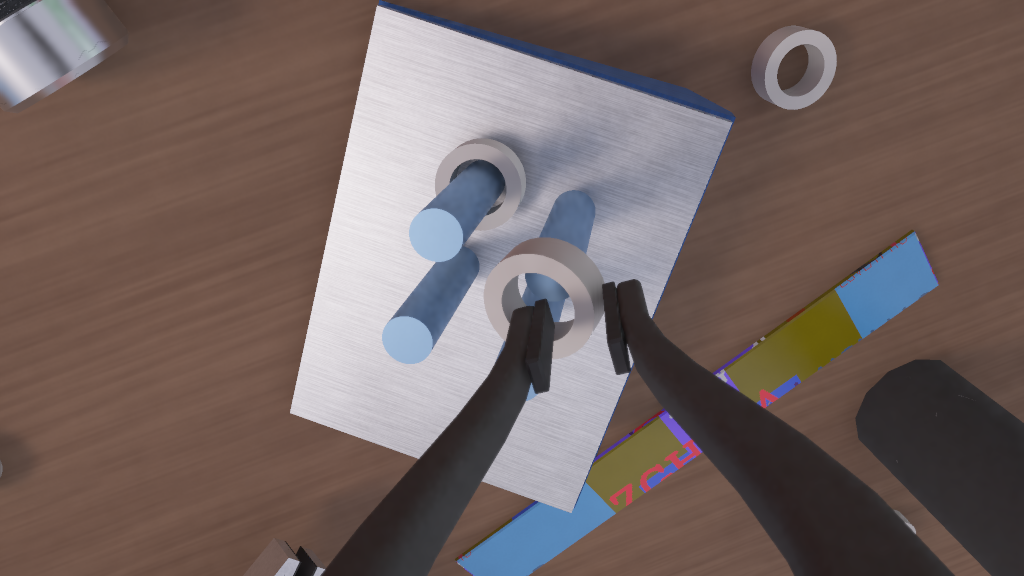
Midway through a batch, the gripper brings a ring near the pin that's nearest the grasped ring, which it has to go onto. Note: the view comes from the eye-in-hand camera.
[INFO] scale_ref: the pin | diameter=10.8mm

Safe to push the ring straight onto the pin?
Not yet. Tilt the ring's rear end 11° right and 10° to the near side, pivoting on its leading end. Move the ring 1.4 mm to the near side. Then slide it straight on.
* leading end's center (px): (552, 289)
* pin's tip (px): (552, 275)
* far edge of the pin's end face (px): (544, 300)
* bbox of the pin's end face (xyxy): [524, 248, 580, 301]
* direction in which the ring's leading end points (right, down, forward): [0.39, -0.44, 0.81]
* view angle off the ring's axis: 34°
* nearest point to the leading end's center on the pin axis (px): (550, 281)
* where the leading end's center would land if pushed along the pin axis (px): (554, 283)
